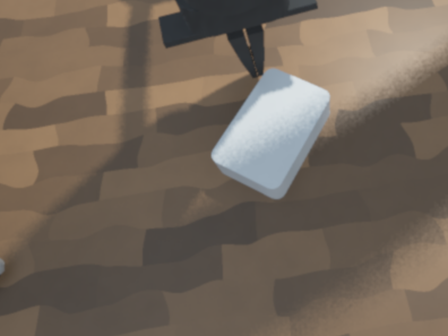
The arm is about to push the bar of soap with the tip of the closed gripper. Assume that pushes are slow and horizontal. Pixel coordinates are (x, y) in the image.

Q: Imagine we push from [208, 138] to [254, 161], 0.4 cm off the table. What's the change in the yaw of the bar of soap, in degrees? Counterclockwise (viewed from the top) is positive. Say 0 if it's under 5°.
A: 31

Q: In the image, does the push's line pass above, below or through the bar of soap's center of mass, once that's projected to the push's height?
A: Below it

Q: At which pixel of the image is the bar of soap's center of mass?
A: [274, 131]

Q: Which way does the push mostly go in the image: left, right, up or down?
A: right
